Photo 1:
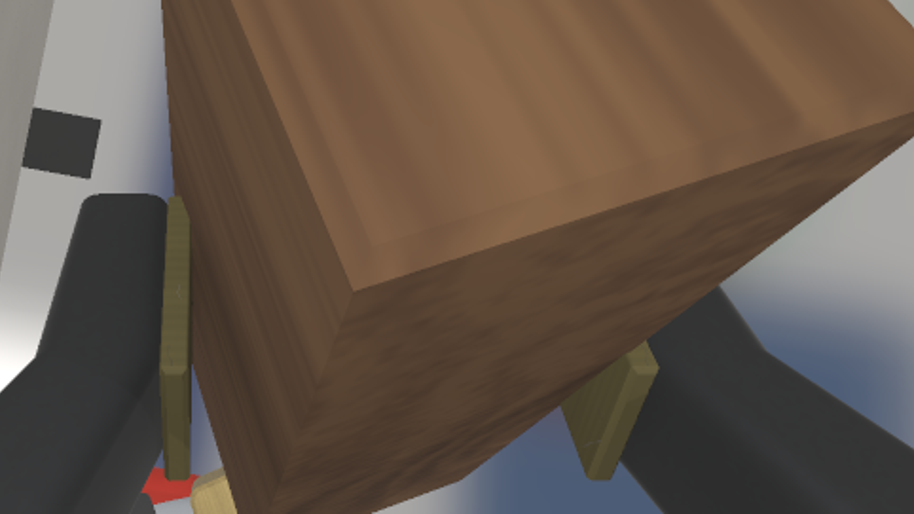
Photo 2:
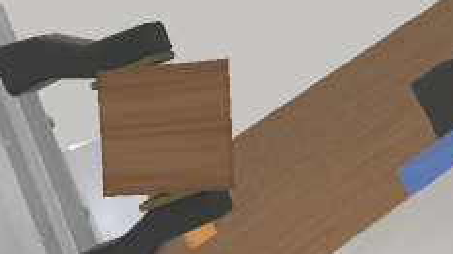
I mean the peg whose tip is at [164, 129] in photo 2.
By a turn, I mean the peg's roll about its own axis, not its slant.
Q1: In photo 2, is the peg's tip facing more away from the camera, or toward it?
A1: Toward
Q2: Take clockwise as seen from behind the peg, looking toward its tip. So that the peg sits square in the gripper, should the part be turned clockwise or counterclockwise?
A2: Clockwise
